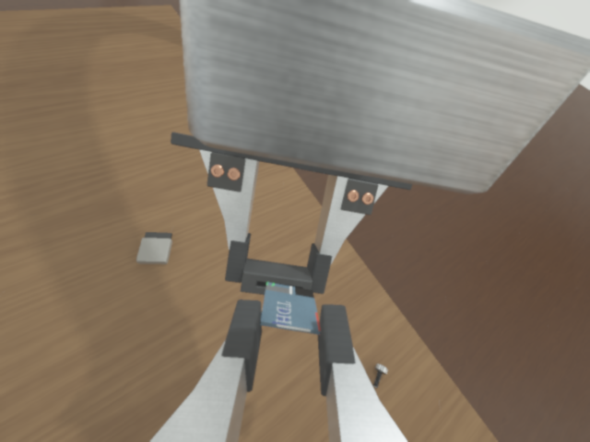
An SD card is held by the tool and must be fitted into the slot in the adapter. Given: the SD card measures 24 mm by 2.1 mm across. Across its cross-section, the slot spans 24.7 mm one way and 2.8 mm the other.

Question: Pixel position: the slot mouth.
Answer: [279, 287]
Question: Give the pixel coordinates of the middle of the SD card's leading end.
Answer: [289, 287]
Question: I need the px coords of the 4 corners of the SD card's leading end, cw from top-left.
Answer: [266, 281], [312, 290], [311, 293], [266, 285]
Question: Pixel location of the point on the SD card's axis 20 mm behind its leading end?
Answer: [290, 310]
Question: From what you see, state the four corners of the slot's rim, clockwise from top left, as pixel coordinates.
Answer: [257, 281], [302, 287], [301, 292], [256, 286]
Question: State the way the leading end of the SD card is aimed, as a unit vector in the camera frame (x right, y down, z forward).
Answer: [-0.03, -0.23, 0.97]
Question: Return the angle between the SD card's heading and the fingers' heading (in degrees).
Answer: 16
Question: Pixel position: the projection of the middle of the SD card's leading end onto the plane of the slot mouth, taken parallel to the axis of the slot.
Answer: [288, 282]
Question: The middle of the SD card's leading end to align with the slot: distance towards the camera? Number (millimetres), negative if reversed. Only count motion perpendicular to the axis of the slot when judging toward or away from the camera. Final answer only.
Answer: -2.1
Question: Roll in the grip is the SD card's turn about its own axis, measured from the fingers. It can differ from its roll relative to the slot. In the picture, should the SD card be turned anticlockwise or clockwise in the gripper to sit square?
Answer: anticlockwise
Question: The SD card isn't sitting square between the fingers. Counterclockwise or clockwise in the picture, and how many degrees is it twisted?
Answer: Clockwise, 9°
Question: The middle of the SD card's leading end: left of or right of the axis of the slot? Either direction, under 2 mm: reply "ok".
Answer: Right
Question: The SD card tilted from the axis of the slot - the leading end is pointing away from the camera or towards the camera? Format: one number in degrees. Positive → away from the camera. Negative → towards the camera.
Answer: -3
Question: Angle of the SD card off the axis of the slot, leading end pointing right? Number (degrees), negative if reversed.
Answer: 4
